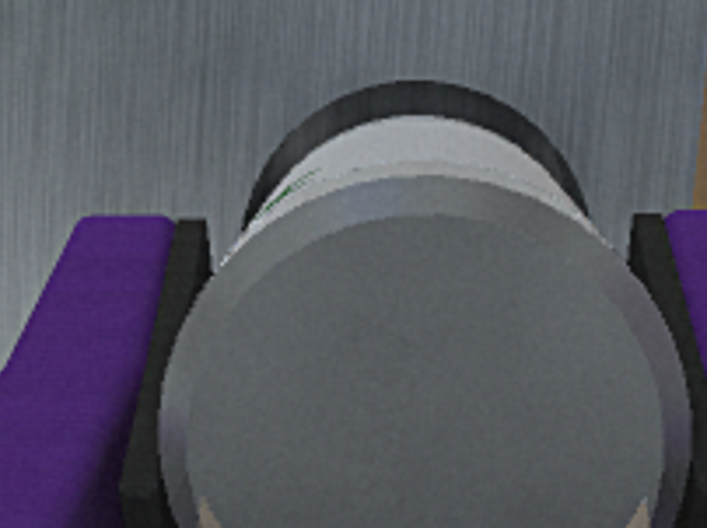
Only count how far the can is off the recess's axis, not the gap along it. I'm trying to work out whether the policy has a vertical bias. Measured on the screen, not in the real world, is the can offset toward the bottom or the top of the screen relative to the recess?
Bottom

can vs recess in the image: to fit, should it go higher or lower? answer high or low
high

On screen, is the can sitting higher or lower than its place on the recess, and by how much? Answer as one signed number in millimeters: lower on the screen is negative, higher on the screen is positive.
-1.4 mm
